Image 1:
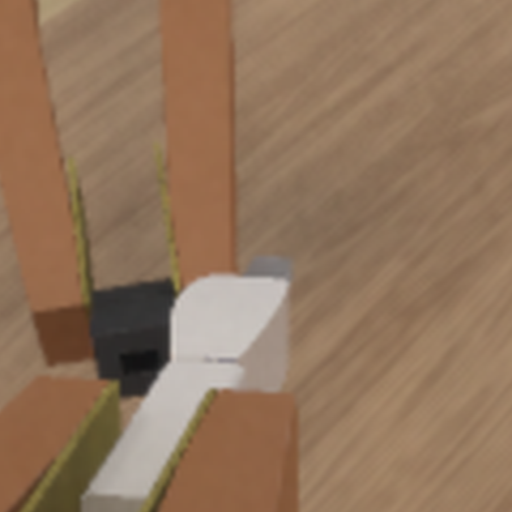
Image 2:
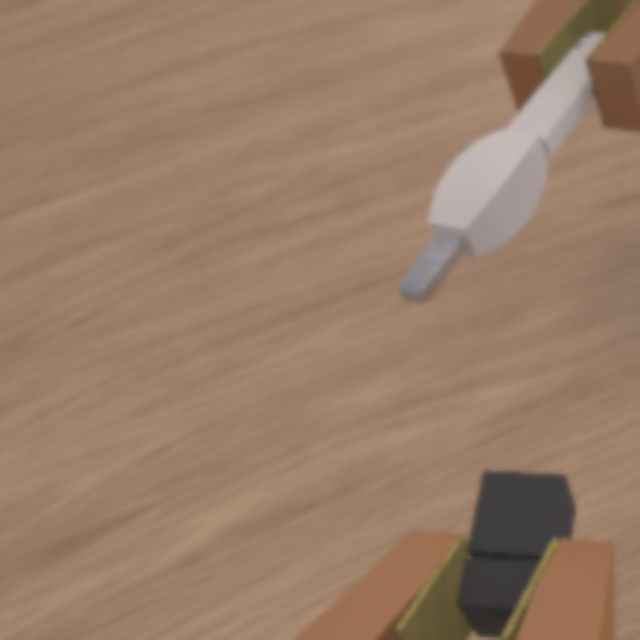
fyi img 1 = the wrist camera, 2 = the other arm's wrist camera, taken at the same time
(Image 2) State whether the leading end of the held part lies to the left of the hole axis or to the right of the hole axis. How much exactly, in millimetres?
Left, 27.9 mm
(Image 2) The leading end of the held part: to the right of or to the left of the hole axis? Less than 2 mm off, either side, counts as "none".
Left
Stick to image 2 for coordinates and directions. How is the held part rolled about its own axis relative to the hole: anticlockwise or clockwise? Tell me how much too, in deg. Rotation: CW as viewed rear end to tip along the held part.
Hard to tell from this view: probably between 16° clockwise and 15° anticlockwise. I'd look again from closer, or from another side.
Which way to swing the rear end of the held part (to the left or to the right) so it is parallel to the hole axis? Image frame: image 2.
Left
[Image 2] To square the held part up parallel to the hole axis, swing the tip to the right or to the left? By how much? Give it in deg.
Right, 18°
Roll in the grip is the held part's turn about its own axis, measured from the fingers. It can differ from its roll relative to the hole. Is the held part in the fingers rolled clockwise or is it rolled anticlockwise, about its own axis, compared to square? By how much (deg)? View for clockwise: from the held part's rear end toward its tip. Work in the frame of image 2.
Hard to tell from this view: probably between 25° clockwise and 5° anticlockwise. I'd look again from closer, or from another side.
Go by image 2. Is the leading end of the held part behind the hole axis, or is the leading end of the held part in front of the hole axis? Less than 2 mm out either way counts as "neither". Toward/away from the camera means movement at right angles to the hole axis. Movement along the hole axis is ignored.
In front
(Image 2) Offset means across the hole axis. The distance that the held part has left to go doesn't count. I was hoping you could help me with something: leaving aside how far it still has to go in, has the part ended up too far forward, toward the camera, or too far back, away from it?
forward
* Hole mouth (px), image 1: (140, 362)
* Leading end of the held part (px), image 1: (275, 264)
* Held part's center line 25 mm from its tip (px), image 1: (236, 332)
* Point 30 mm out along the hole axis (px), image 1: (145, 430)
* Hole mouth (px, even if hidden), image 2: (530, 488)
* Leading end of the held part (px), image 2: (410, 297)
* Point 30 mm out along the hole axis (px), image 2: (558, 346)
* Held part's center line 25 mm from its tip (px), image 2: (482, 200)
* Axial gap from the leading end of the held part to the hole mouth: 25.2 mm
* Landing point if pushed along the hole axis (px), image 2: (375, 421)
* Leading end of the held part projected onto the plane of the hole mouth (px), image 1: (260, 220)
